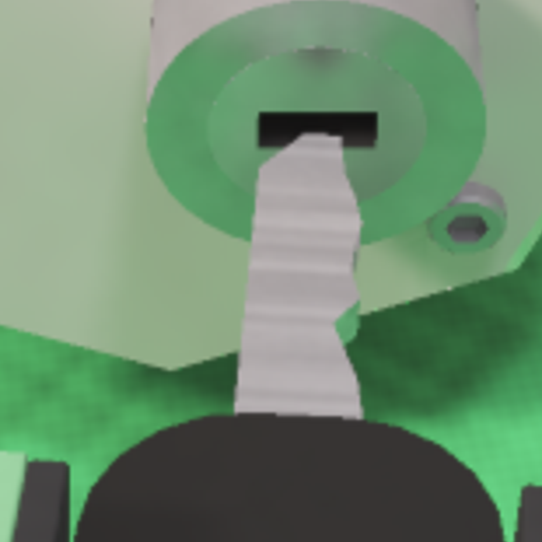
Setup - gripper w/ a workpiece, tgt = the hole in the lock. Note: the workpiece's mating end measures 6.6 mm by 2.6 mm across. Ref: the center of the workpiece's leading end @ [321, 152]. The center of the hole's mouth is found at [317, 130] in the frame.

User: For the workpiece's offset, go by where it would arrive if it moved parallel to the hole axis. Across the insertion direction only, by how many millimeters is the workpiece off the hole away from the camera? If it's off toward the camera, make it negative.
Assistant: -2.3 mm

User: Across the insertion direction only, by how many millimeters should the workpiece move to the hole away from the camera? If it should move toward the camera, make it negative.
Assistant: +2.3 mm

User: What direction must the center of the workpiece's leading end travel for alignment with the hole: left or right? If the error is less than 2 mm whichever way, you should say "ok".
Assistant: ok

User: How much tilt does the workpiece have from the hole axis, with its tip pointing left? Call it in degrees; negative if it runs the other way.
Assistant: -3.6

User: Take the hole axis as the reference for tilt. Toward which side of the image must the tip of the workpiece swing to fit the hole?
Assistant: Left

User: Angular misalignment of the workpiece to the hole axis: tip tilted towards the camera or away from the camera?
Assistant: away

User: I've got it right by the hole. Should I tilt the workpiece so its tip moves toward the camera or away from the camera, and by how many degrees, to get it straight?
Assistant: Tip toward the camera, 1.9°
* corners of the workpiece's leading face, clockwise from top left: [304, 134], [340, 136], [337, 171], [302, 169]
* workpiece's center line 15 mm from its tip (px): [307, 346]
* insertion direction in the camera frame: [-0.10, -0.61, 0.78]
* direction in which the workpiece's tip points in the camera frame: [-0.04, -0.59, 0.81]
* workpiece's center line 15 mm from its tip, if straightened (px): [325, 352]
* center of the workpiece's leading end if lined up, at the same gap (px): [318, 183]
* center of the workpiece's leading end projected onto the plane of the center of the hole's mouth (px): [320, 100]
